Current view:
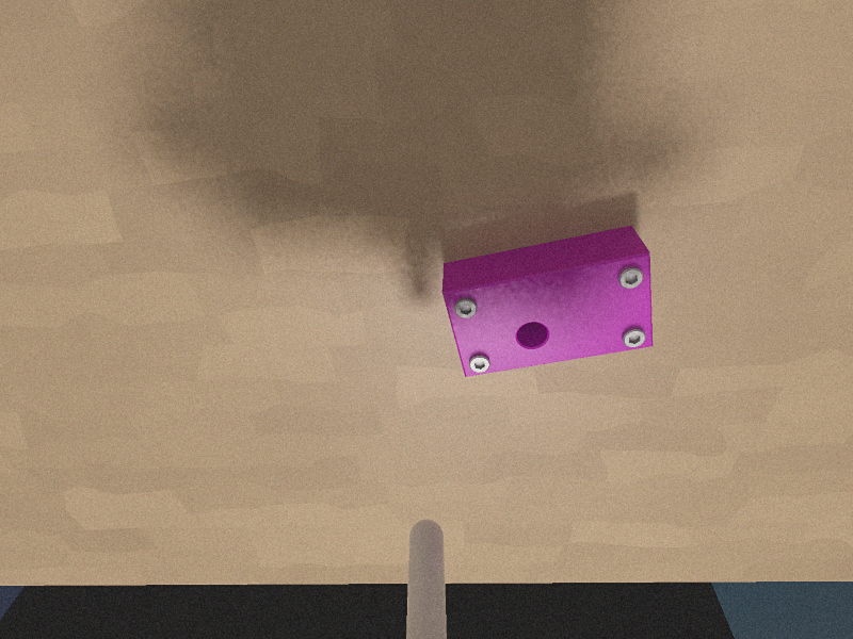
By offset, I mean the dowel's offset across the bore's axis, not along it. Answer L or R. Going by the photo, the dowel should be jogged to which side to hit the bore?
R

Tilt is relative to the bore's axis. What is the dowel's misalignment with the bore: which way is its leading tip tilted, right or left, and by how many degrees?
Left, 3 degrees

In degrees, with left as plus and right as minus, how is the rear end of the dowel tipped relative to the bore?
-3°

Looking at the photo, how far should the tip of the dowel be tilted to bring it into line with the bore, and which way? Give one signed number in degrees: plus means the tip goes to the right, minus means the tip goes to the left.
3°

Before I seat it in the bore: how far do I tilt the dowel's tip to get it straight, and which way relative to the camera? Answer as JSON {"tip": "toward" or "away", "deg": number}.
{"tip": "away", "deg": 3}

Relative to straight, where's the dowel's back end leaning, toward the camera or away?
It's leaning away from the camera.

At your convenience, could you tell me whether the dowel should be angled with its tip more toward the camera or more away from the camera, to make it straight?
Away

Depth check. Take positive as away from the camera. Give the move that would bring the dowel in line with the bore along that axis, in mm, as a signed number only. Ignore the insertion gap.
-25.7
